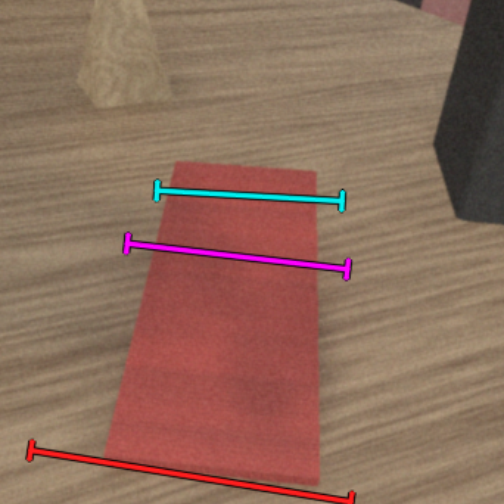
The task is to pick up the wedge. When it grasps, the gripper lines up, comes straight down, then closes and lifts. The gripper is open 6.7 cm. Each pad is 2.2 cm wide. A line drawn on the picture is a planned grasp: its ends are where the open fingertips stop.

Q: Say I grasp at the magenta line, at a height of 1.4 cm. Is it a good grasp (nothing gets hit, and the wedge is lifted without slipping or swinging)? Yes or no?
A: Yes
